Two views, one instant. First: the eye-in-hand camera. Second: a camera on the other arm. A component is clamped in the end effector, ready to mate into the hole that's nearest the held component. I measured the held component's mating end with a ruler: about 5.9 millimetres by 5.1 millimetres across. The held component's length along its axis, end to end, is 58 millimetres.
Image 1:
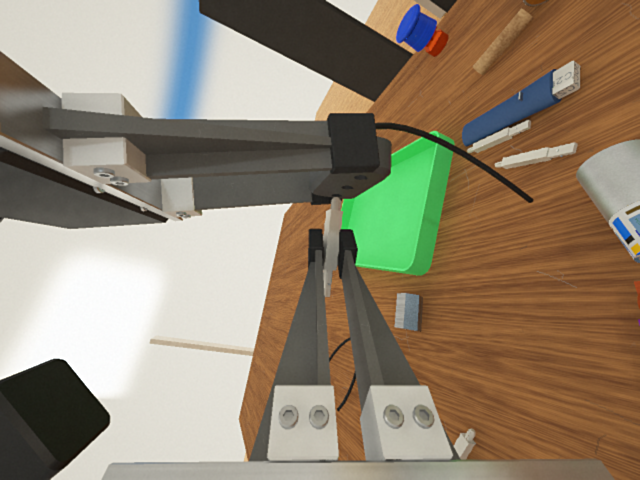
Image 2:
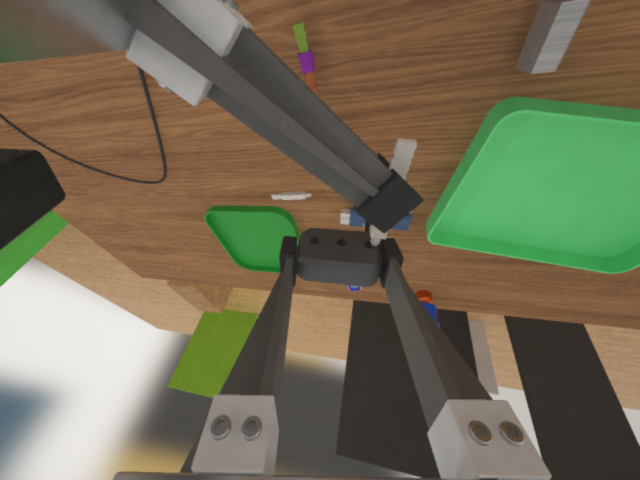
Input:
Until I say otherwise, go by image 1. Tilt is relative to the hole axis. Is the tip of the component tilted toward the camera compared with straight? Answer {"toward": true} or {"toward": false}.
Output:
{"toward": true}
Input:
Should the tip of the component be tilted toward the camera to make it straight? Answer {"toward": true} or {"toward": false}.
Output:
{"toward": false}
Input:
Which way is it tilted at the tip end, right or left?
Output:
right
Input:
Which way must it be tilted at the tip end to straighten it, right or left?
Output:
left
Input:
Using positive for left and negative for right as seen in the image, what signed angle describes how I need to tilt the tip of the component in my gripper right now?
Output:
3°
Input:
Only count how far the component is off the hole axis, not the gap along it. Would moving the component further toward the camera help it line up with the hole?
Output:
Yes
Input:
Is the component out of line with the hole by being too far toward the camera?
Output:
No
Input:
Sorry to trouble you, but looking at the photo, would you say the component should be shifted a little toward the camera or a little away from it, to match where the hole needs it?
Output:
toward
